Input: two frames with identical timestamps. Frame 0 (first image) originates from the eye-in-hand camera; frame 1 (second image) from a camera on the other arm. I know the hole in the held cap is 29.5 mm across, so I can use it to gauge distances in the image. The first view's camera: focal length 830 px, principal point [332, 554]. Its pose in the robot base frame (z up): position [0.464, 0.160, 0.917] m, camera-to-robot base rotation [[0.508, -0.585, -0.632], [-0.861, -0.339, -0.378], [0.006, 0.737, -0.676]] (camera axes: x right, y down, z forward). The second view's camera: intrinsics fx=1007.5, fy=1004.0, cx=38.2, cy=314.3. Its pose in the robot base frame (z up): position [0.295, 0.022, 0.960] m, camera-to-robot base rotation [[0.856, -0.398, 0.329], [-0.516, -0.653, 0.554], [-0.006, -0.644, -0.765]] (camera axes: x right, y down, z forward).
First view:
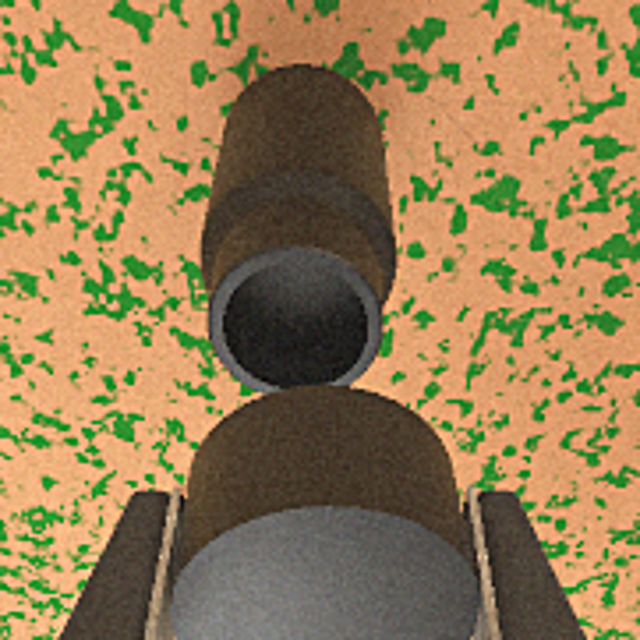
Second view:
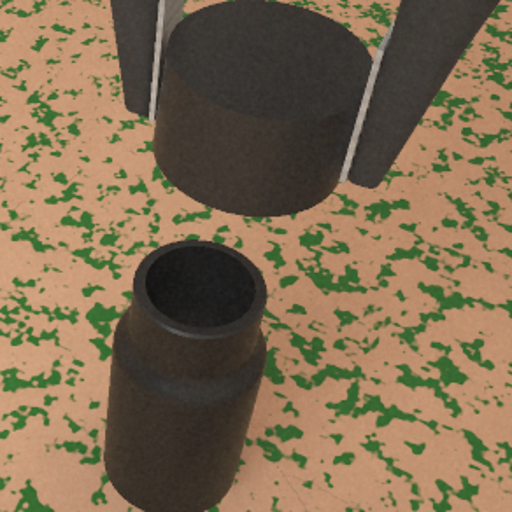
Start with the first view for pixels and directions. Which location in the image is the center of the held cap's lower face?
[321, 495]

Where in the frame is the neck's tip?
[295, 330]

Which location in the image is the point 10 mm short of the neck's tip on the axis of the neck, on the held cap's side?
[294, 366]

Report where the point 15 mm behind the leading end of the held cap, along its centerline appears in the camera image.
[324, 581]

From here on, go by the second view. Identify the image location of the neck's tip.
[200, 285]

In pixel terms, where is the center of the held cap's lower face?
[246, 153]

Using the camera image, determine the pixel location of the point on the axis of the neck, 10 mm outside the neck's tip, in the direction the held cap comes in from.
[205, 253]

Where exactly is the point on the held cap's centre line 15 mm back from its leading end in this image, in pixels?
[263, 85]

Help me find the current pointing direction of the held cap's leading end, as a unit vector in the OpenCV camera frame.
[-0.03, 0.66, 0.75]

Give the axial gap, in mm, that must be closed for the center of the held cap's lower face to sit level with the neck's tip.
38 mm

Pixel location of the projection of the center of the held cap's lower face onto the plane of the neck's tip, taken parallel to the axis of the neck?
[218, 292]

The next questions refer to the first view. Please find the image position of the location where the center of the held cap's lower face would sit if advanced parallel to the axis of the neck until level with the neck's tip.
[322, 330]

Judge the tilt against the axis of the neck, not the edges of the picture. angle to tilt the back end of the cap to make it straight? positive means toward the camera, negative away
-1.9°

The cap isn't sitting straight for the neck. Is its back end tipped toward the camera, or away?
Toward

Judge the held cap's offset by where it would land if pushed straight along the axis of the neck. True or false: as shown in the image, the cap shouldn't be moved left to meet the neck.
False

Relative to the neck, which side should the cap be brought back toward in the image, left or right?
Left

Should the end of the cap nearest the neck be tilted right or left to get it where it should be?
right

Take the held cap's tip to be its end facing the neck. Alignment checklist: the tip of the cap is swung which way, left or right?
left
